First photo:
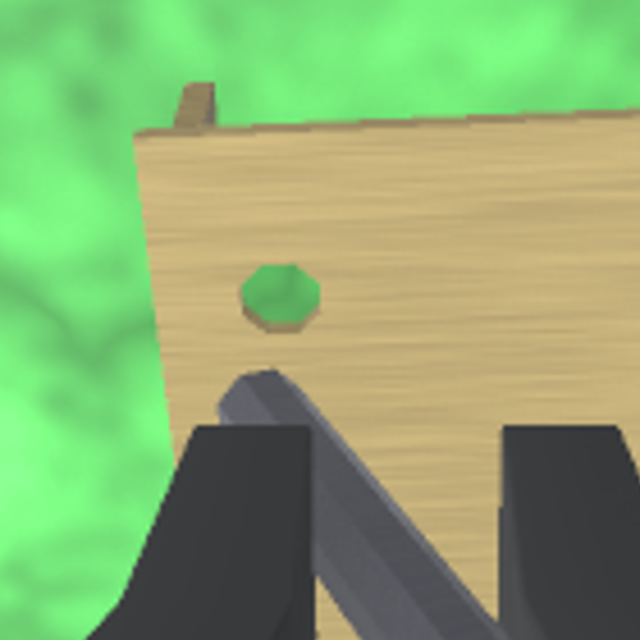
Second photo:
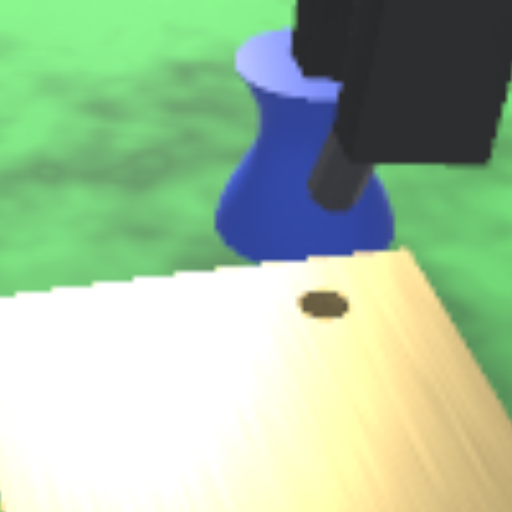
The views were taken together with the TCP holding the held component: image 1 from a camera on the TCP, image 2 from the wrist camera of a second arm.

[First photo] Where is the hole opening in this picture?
[280, 299]
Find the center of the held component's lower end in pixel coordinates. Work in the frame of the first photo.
[259, 410]
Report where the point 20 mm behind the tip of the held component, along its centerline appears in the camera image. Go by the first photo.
[340, 517]
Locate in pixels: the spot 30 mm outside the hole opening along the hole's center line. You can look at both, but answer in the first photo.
[255, 488]
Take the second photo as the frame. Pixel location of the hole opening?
[323, 304]
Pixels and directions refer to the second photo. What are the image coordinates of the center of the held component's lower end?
[332, 191]
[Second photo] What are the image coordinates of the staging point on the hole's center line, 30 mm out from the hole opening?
[335, 129]
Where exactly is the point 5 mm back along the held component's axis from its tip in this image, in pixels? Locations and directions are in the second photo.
[342, 170]
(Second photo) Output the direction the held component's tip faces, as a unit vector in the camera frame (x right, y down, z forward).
[-0.15, 0.38, 0.91]
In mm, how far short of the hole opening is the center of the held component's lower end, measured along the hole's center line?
19.4 mm
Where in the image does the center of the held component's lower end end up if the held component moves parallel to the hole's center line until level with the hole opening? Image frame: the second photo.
[325, 302]
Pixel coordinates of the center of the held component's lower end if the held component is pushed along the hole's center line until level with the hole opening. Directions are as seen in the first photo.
[275, 296]
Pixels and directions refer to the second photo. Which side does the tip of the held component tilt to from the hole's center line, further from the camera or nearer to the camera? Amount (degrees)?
20° further
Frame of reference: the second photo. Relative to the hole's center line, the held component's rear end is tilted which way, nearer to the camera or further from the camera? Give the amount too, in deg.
20° nearer
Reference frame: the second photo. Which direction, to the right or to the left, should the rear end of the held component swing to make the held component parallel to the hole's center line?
Left
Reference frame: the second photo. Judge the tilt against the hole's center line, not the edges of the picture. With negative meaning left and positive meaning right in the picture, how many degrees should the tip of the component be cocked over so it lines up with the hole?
14°
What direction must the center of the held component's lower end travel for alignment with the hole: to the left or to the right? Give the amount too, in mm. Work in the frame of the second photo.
0.2 mm left
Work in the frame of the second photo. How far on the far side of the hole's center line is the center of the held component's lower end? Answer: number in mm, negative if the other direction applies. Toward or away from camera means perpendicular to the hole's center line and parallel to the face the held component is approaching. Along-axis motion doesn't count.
0.6
